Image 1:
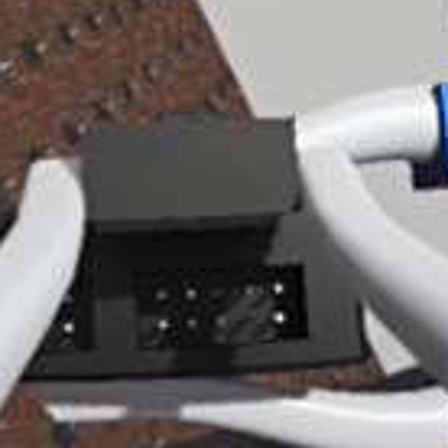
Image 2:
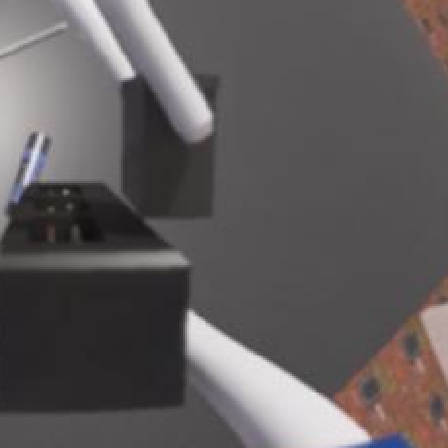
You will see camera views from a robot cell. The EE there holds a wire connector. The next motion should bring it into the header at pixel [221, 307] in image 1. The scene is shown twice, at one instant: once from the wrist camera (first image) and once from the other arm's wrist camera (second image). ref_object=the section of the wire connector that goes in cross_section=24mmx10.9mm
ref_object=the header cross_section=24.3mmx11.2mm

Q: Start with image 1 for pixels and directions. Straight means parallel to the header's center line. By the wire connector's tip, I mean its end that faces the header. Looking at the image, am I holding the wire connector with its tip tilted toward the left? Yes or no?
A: Yes
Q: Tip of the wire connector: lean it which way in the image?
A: Right
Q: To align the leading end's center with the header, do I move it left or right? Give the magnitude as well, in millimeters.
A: right, 6.2 mm
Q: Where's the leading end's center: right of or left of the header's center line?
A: left
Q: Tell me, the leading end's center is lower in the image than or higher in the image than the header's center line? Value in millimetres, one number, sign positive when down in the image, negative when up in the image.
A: -16.2
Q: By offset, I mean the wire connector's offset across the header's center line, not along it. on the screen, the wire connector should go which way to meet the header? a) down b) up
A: a
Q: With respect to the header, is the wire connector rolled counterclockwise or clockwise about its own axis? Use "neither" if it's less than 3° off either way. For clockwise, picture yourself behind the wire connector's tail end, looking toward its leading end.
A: neither
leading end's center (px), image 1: (179, 190)
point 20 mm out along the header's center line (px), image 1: (233, 308)
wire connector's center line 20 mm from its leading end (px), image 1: (191, 170)
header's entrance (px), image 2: (64, 227)
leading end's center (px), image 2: (161, 204)
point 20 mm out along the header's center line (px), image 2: (64, 100)
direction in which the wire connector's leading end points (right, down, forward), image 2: [-0.02, 0.99, 0.11]
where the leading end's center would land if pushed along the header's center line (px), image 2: (161, 220)
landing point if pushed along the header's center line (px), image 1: (178, 192)
